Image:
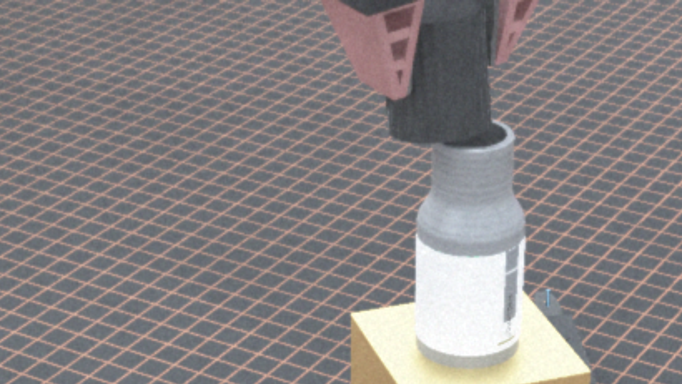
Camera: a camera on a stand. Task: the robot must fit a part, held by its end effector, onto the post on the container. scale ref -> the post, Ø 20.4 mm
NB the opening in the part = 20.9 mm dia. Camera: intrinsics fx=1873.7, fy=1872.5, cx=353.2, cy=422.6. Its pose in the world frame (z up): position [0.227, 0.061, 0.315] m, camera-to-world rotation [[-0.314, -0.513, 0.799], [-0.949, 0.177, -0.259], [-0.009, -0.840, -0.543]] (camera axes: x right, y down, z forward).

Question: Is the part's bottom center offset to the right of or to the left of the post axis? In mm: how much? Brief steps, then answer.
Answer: Bottom at (440, 126), post at (473, 133)
Gap along the axis ≈ 2.2 mm
Pushed straight on, it lands at (440, 134)
Its miss has a component of 33.2 px left
Scale that way ≈ 4.04 px/mm
Offset = 33.2 / 4.04 = 8.2 mm
=> Left, 8.2 mm

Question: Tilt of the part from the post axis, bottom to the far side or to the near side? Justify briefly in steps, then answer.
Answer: If it were straight, the part would be seen about 66° from end-on
It's seen about 72° from end-on
Its back end leans 72 - 66 = 6° to the far side, so its bottom points to the near side
=> Near side

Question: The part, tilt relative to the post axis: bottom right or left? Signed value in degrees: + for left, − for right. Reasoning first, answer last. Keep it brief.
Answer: Bottom at (440, 126)
20 mm back along its center line: (433, 47)
If it were straight, that would be at (441, 49)
The difference has a component of 7.9 px left
At about 4.14 px/mm, that's 7.9 / 4.14 = 1.9 mm
Its back end leans asin(1.9 / 20) = 5° that way, so its bottom points right
=> -5

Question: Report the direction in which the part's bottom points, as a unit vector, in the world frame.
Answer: [-0.12, -0.06, -0.99]

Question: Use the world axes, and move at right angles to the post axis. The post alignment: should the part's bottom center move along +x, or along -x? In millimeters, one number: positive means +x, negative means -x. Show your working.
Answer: Move right ≈ 8.2 mm, along [-0.37, -0.93, 0.00]
Move to the far side ≈ 1.0 mm, along [0.93, -0.37, 0.00]
x: 8.2 × -0.37 + 1.0 × 0.93 = -2.1 mm
=> -2.1

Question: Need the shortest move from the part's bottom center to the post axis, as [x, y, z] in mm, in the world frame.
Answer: [-2.1, -8.0, 0.0]

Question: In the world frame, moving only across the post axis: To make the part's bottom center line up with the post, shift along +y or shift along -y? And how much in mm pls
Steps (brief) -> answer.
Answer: Move right ≈ 8.2 mm, along [-0.37, -0.93, 0.00]
Move to the far side ≈ 1.0 mm, along [0.93, -0.37, 0.00]
y: 8.2 × -0.93 + 1.0 × -0.37 = -8.0 mm
=> -y, 8.0 mm

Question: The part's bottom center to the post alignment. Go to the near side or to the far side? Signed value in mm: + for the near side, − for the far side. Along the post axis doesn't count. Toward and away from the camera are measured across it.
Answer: -1.0
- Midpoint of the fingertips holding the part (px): (433, 71)
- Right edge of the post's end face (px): (512, 134)
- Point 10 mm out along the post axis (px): (474, 95)
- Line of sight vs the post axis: 66 degrees
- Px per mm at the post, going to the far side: 1.7
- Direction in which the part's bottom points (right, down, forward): [0.10, 0.88, 0.46]
